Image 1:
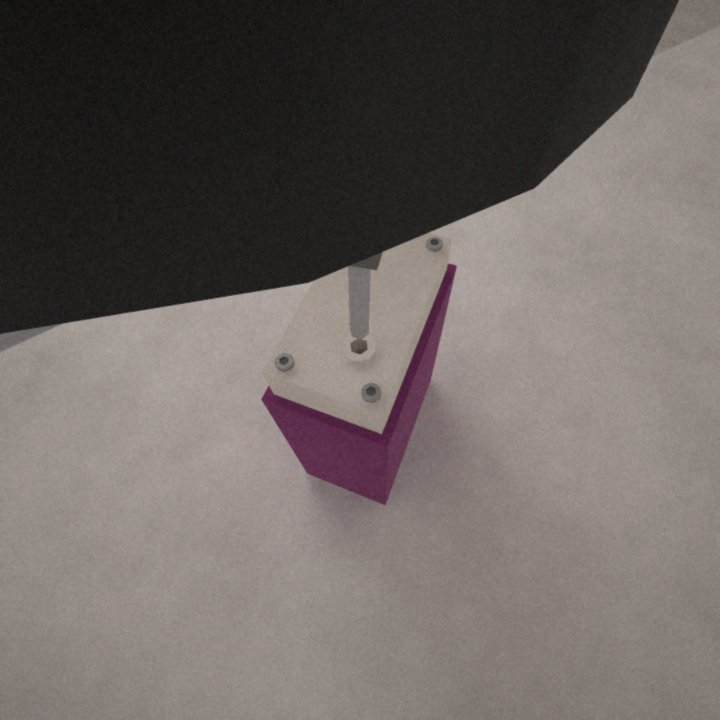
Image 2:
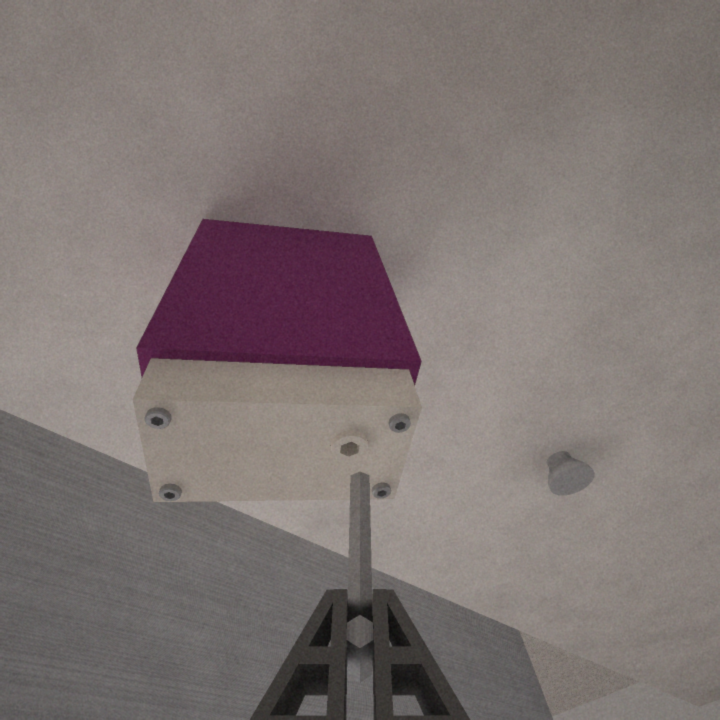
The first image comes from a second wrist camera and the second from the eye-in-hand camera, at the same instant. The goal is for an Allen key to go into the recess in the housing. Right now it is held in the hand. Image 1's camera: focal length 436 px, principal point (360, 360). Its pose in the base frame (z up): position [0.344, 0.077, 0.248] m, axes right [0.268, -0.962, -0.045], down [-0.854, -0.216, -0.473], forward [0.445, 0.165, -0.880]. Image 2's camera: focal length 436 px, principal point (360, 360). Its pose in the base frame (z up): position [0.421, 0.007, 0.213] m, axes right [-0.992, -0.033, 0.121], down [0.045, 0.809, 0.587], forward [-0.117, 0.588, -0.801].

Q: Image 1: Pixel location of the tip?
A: (359, 332)
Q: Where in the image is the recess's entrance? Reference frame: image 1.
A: (359, 346)
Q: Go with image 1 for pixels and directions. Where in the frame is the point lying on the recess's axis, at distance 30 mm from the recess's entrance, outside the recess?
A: (353, 288)
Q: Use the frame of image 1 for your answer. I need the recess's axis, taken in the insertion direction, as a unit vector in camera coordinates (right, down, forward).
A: [0.04, 0.47, 0.88]
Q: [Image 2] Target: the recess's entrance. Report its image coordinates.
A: (349, 449)
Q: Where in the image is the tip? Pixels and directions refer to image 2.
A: (360, 477)
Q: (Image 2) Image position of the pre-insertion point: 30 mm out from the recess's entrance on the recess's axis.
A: (363, 546)
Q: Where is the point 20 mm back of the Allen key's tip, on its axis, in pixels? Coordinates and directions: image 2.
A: (360, 548)
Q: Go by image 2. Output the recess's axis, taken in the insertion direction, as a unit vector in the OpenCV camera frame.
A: [-0.12, -0.59, 0.80]
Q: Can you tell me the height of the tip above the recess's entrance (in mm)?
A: 11
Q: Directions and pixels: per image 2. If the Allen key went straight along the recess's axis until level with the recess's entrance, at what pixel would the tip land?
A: (355, 446)
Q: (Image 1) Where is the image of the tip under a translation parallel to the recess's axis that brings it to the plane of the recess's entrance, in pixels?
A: (360, 351)
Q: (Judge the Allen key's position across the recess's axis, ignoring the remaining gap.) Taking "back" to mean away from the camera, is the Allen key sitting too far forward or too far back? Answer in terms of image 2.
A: too far forward
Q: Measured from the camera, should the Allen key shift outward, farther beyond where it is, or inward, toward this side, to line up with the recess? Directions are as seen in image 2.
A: Outward
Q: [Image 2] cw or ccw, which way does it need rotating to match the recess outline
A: cw
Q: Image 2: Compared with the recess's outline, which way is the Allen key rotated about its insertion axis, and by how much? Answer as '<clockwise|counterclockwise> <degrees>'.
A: counterclockwise 8.3
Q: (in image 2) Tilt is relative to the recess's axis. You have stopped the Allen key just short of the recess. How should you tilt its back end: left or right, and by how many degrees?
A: Right, 6.8°
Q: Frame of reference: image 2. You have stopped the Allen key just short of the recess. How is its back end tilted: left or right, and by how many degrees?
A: Left, 6.8°
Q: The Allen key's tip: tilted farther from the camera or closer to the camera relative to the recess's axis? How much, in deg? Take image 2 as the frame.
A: 1.5° farther
